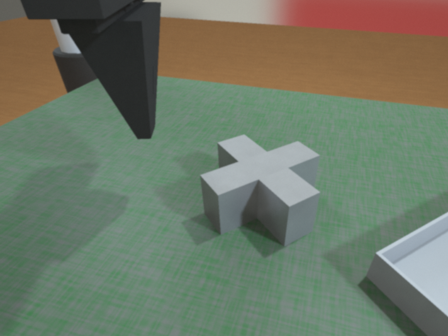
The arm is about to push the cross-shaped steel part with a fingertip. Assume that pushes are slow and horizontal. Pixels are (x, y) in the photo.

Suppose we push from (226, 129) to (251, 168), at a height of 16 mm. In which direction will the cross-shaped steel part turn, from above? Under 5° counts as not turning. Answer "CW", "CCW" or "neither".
neither
